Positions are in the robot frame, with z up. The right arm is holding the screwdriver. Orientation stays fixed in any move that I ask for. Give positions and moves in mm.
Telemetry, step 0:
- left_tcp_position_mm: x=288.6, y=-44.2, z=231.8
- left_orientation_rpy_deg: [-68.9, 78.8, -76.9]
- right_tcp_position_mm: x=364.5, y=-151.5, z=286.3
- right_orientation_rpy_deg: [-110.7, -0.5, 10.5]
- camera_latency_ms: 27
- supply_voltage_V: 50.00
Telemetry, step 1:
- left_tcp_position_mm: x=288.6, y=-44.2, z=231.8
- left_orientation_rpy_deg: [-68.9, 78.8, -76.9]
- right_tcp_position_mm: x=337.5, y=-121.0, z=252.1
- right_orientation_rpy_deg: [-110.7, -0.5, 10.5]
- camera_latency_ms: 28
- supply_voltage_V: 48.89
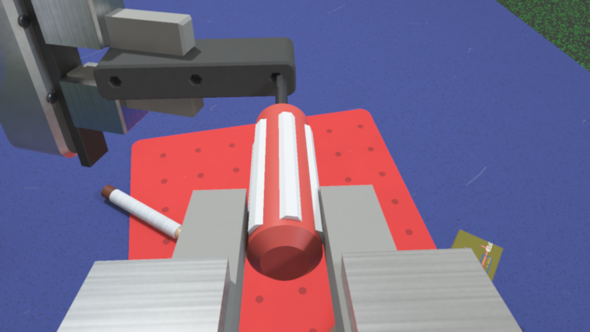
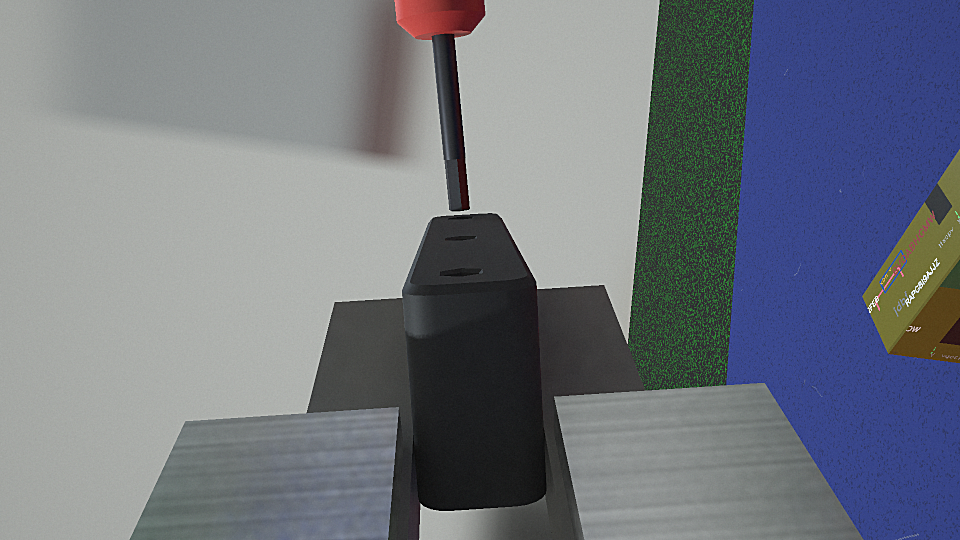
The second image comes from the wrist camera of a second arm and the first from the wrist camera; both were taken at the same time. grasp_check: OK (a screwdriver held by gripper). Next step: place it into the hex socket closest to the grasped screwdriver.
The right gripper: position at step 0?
x=364.5, y=-151.5, z=286.3
